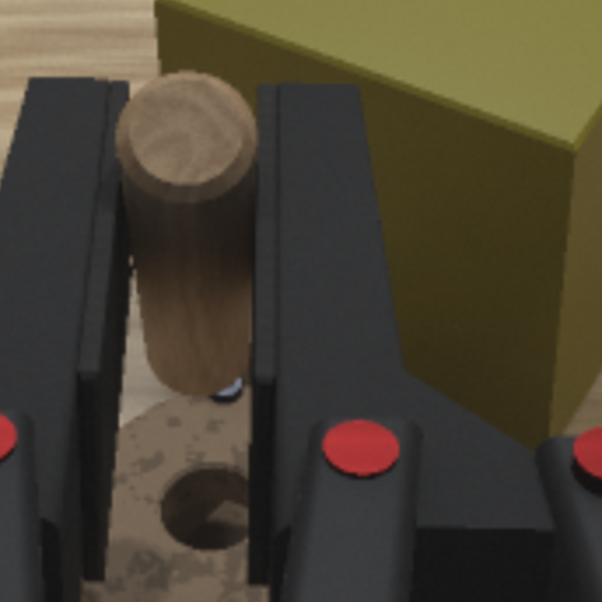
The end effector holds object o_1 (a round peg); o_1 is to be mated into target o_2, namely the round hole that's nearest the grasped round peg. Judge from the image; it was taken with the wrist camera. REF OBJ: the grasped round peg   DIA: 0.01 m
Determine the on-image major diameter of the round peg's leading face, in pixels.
84 px

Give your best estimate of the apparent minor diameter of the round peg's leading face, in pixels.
81 px

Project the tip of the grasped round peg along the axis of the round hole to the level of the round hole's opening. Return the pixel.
(210, 507)

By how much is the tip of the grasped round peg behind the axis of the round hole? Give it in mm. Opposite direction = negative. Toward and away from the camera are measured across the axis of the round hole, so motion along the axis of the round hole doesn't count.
-0.2

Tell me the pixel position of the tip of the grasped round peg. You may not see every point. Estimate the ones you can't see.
(198, 347)

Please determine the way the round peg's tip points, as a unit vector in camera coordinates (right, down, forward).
[0.00, 0.39, 0.92]

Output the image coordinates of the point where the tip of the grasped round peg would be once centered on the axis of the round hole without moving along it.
(198, 346)

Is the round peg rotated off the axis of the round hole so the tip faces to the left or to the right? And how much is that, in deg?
0 deg

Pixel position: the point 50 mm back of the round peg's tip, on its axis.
(187, 156)

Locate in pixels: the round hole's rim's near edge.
(214, 548)

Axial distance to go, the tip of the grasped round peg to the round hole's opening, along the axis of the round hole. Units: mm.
24.7 mm

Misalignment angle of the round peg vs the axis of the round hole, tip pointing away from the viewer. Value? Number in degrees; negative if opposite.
25

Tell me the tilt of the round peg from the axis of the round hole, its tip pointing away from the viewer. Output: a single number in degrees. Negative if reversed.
25

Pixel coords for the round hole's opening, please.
(211, 506)
